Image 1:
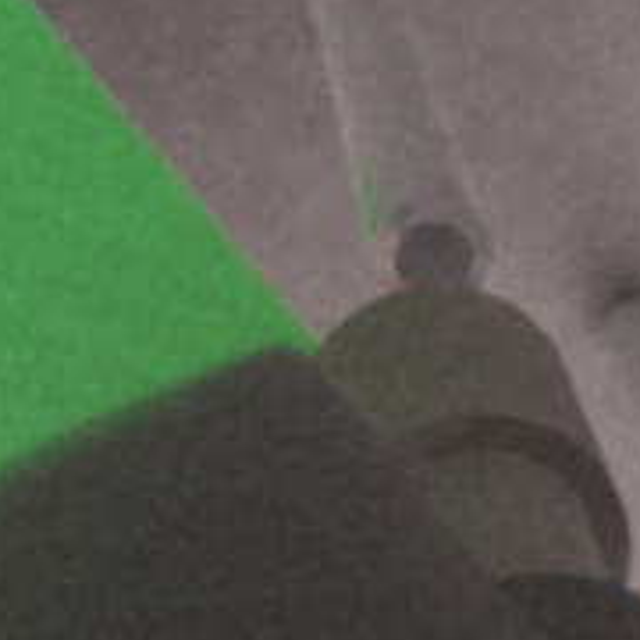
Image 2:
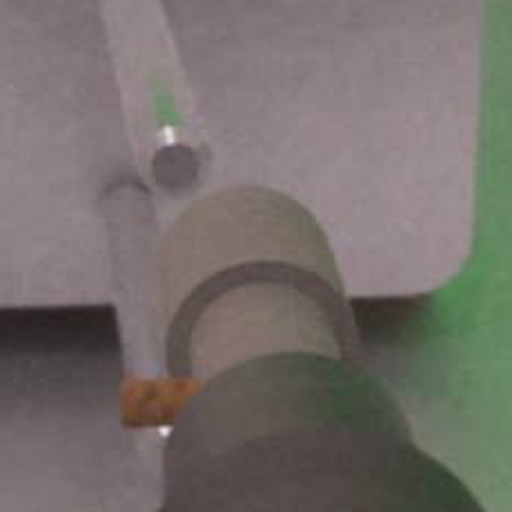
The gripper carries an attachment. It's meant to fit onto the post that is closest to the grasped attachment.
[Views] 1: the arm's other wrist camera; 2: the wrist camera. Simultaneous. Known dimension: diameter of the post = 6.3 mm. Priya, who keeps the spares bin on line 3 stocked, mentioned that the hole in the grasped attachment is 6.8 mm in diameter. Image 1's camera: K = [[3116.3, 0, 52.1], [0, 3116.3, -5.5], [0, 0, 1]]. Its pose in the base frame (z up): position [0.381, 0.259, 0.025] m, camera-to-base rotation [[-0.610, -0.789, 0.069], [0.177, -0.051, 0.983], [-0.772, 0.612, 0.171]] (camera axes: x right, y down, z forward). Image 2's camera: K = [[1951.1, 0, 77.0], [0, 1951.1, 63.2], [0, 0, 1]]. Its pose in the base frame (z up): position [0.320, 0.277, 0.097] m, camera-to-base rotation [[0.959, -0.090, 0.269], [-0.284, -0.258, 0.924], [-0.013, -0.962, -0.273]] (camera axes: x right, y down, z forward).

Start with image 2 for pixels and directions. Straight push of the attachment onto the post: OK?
Not yet. Tilt the attachment's rear end 2 deg right, pivoting on its leading end. Move the attachment 2.7 mm left. Then slide it straight on.
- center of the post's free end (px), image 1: (433, 259)
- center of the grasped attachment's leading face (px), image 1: (434, 412)
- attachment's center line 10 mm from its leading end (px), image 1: (463, 511)
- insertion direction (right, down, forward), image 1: [0.02, -0.24, 0.97]
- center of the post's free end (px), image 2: (175, 167)
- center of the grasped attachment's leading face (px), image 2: (243, 266)
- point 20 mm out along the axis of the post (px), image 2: (201, 257)
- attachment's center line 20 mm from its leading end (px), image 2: (271, 392)
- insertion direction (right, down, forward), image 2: [-0.04, -0.27, 0.96]
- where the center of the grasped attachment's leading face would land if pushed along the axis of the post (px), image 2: (206, 154)
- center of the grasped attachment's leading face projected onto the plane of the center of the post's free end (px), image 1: (388, 235)
